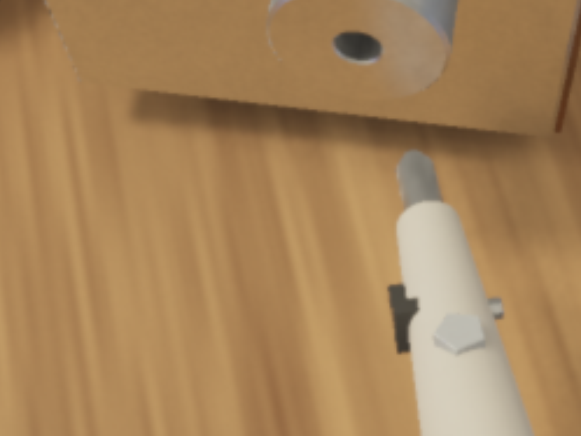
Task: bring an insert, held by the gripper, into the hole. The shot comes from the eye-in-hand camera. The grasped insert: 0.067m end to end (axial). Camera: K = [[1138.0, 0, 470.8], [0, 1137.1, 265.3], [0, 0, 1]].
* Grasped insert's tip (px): (412, 157)
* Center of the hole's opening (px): (357, 47)
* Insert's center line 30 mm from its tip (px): (470, 409)
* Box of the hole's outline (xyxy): [334, 32, 381, 62]
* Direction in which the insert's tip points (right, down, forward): [-0.18, -0.68, 0.71]
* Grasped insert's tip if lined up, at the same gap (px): (351, 82)
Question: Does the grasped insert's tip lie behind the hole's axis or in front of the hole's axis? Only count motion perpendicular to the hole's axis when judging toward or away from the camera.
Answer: Behind
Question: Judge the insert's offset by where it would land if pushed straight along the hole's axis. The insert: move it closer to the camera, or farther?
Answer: Closer
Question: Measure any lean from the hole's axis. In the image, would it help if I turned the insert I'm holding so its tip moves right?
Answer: Yes
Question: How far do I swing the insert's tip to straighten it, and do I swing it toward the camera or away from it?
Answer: 22°, toward the camera
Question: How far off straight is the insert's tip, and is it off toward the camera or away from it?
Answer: 22°, away from the camera
